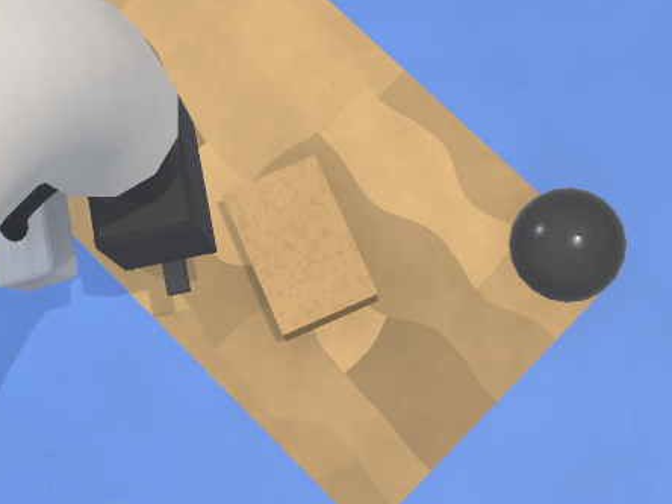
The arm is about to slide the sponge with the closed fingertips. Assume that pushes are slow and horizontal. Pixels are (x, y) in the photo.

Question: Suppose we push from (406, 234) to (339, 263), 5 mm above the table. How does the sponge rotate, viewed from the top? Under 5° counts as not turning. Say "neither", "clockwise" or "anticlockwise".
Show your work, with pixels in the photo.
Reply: In the photo, it goes mostly left.
The center of mass is at (300, 248).
The push's line passes below the center of mass.
Pushing left, below the center of mass, turns it clockwise.
Answer: clockwise
